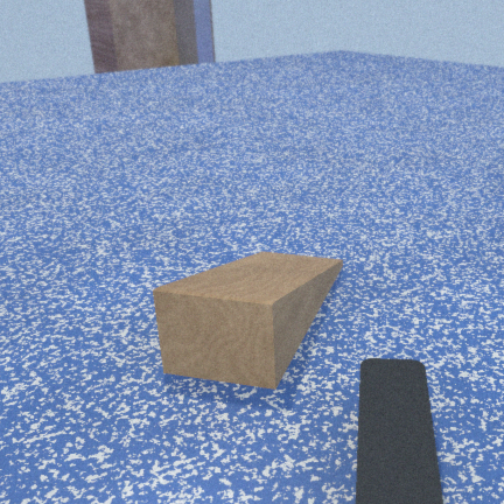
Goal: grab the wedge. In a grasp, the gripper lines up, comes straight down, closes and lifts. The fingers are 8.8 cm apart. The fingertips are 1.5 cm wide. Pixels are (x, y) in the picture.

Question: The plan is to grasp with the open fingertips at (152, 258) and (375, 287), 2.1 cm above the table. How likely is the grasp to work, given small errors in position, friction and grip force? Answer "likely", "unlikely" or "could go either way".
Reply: could go either way
